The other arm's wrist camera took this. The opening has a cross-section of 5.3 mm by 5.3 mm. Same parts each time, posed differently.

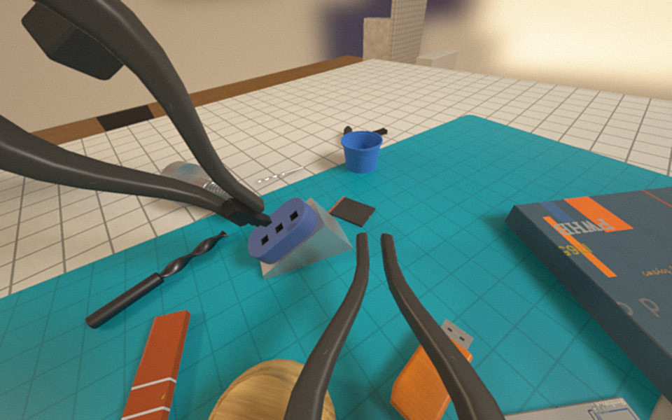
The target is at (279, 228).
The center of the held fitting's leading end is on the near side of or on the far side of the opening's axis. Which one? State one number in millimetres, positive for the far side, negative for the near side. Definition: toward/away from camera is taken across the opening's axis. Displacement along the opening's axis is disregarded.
-3.8

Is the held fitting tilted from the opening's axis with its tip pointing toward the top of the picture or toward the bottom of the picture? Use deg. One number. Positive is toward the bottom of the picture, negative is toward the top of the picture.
-7
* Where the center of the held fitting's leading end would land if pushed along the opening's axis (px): (281, 230)
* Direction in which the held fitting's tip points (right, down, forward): [0.32, 0.26, 0.91]
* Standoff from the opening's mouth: 11.9 mm

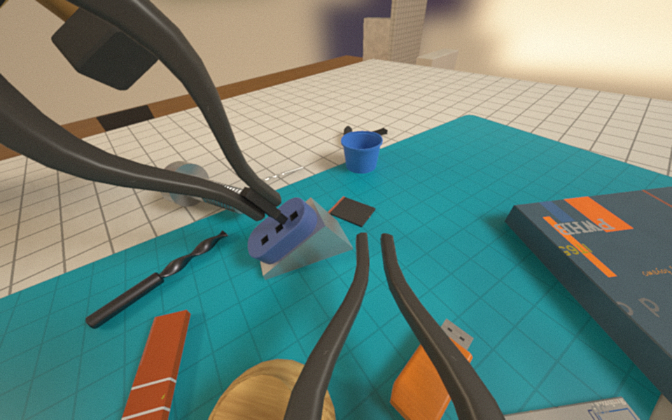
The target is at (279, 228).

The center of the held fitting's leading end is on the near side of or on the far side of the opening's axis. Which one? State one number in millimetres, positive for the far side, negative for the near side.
-2.7

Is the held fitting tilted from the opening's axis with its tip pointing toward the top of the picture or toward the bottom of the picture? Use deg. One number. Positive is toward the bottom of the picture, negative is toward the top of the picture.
2
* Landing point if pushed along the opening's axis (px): (286, 222)
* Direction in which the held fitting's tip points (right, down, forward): [0.51, 0.53, 0.68]
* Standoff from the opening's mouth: 2.1 mm

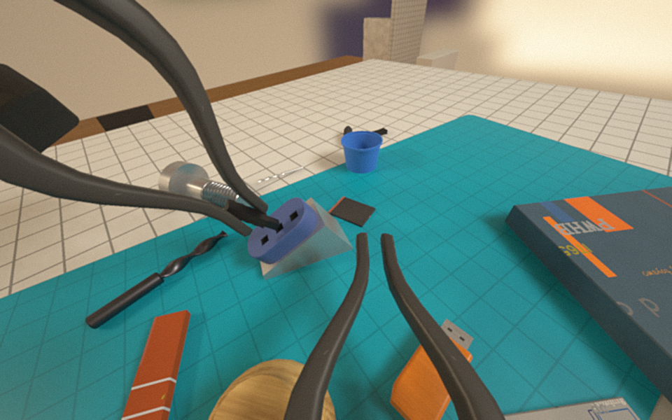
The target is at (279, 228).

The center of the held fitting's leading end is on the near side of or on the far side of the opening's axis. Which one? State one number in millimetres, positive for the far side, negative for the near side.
-2.5

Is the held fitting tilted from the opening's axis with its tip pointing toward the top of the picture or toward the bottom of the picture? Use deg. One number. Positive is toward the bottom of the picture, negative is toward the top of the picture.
-12
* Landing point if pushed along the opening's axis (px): (282, 228)
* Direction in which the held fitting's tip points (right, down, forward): [0.72, 0.35, 0.60]
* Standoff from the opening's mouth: 4.2 mm

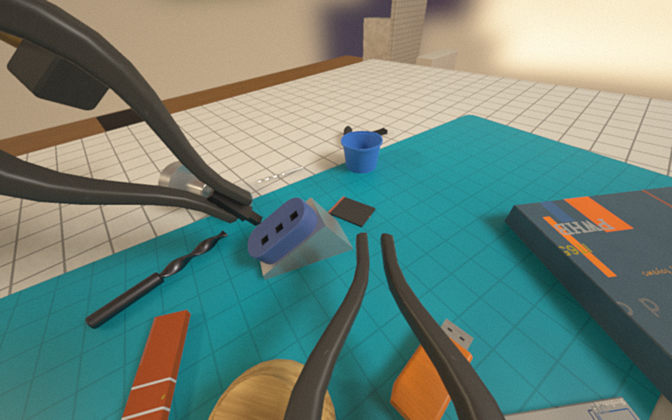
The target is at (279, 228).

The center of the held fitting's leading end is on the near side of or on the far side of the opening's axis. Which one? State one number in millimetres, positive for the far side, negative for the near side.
3.7

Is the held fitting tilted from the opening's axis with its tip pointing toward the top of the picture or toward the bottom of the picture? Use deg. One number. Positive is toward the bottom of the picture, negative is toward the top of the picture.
0
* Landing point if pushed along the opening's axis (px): (273, 230)
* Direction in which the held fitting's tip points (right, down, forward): [0.61, 0.53, 0.59]
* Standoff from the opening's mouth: 11.8 mm

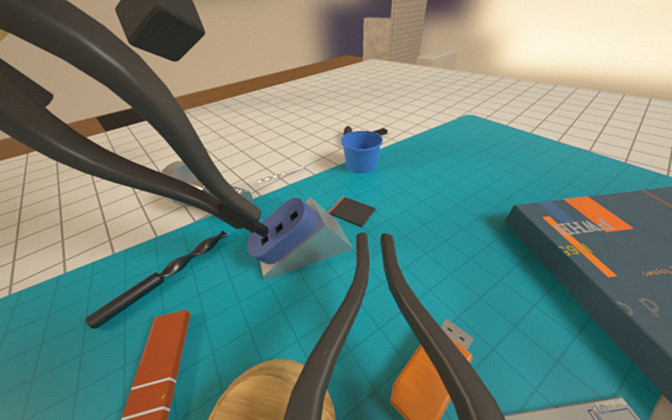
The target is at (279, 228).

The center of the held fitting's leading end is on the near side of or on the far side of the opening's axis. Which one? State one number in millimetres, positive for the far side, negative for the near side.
3.3

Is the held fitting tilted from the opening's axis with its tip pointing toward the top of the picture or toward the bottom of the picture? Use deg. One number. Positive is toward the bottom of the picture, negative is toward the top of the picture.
1
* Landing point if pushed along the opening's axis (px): (270, 235)
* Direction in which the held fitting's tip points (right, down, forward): [0.55, 0.53, 0.64]
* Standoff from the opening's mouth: 4.0 mm

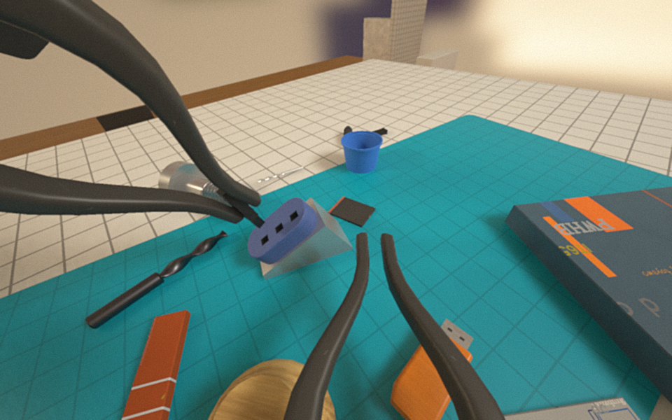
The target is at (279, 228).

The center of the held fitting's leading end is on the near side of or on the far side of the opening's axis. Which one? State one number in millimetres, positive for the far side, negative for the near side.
1.3

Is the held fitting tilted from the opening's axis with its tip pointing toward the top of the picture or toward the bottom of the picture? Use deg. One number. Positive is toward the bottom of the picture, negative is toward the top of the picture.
9
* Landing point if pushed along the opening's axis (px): (274, 232)
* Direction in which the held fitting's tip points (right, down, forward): [0.38, 0.59, 0.71]
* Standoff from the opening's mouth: 11.7 mm
